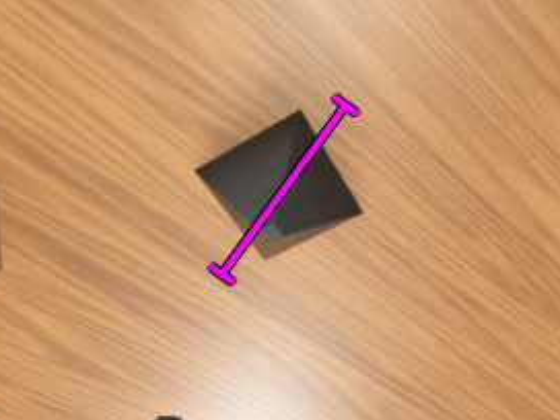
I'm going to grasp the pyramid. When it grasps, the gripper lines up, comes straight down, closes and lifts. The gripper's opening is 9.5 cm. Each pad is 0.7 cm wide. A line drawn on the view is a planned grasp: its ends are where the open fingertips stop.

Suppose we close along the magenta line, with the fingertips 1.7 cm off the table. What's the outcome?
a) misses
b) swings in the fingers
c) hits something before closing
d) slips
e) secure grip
d
